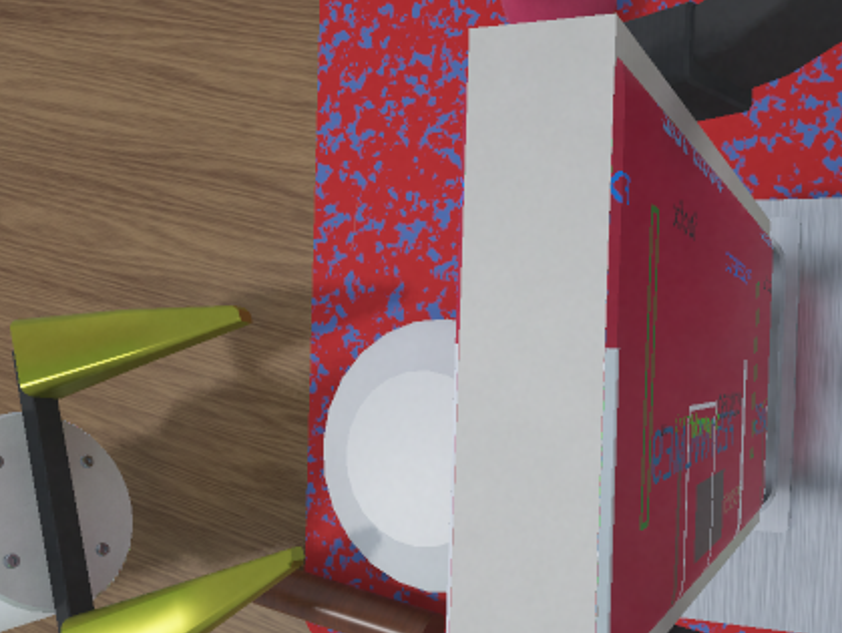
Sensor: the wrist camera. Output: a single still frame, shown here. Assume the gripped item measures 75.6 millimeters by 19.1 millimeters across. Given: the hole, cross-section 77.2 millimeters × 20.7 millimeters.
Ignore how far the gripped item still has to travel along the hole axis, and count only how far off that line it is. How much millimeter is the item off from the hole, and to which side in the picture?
1.9 mm to the right
